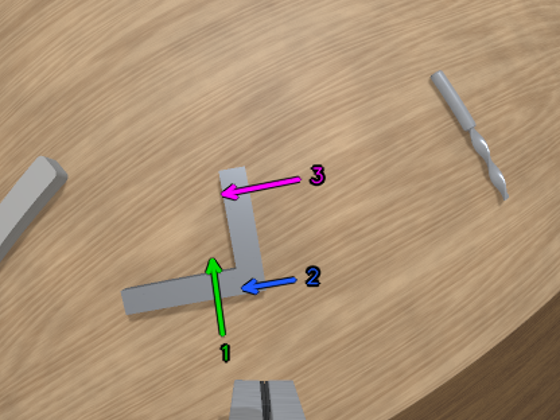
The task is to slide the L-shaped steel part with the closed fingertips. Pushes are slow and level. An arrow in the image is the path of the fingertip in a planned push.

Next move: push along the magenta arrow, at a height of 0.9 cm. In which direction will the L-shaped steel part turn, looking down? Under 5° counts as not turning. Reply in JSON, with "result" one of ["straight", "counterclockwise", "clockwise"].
{"result": "counterclockwise"}

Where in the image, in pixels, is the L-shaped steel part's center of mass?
(211, 260)

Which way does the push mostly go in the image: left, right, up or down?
left

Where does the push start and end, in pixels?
From (298, 179) to (224, 194)
